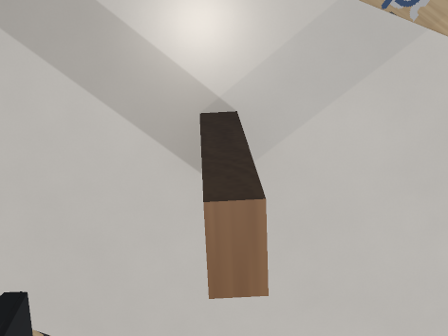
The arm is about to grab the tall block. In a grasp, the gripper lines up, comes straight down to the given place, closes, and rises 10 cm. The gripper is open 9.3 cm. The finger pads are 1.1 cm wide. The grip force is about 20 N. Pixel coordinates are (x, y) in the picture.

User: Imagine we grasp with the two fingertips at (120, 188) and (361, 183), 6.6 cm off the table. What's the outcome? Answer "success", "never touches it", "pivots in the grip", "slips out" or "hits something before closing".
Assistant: success
